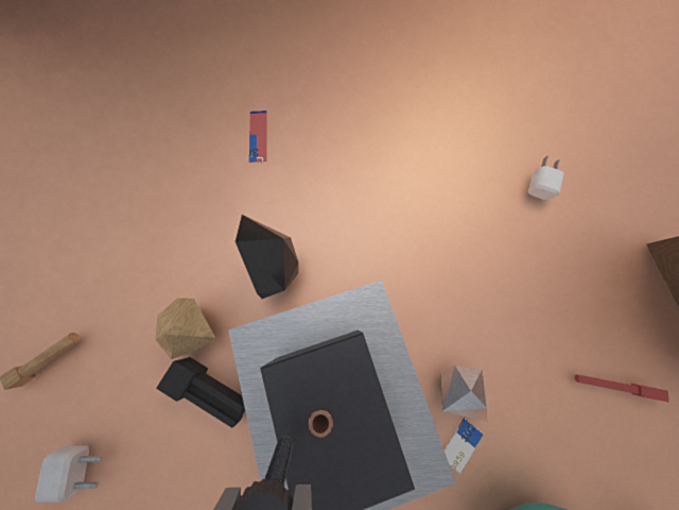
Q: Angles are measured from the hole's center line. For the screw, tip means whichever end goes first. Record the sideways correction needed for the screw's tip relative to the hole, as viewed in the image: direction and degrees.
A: Right, 3.7°

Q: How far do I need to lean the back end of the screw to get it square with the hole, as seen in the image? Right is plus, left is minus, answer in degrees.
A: -3.7°

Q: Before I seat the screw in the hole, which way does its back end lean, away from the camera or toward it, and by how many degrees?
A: Away from the camera, by 7.8 degrees.

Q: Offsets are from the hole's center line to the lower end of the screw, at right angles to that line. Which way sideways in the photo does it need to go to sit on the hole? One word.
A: right

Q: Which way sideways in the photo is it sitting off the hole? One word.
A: left

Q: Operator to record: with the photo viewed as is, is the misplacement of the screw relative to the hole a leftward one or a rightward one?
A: Leftward

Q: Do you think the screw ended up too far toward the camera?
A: No

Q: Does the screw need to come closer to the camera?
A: Yes.
